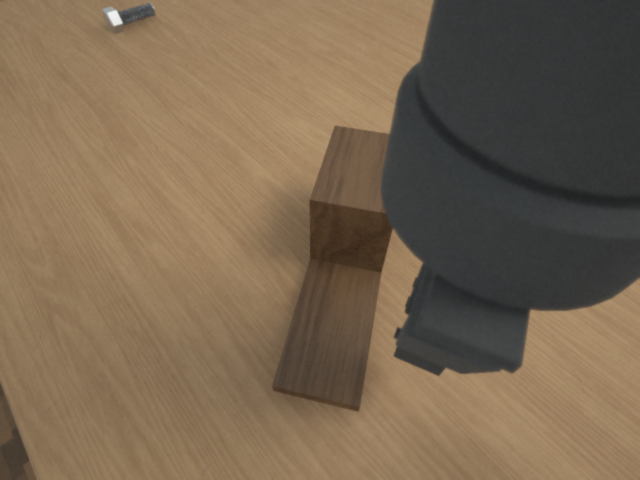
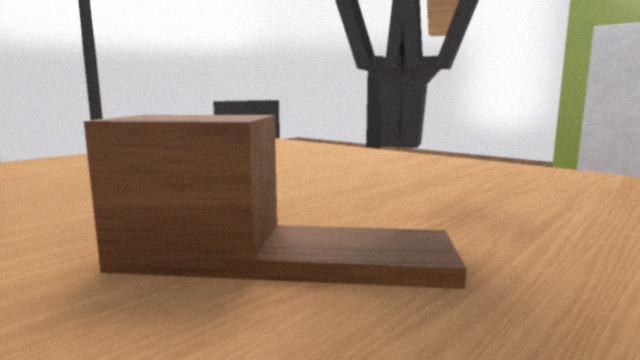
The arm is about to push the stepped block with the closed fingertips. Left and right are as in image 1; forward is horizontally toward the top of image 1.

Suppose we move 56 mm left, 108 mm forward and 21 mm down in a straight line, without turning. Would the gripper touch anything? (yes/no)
yes
